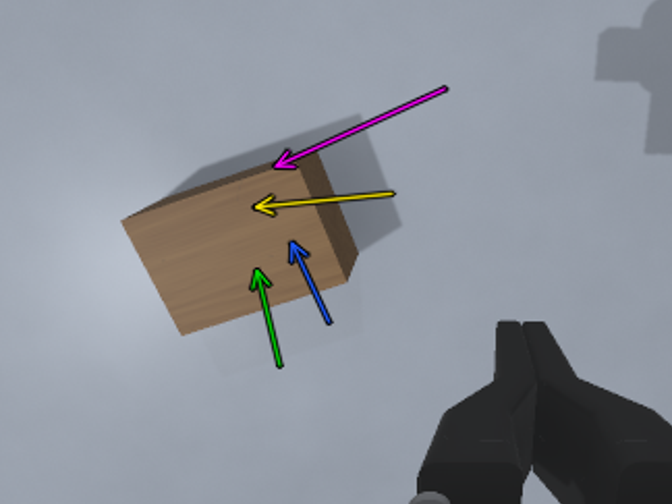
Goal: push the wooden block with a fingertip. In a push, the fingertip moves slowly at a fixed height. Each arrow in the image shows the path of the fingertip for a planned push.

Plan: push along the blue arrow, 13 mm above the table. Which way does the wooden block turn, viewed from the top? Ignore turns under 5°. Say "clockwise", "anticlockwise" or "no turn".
anticlockwise

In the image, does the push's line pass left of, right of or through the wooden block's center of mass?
Right of it

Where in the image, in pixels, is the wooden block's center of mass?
(250, 238)

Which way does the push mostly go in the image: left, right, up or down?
up
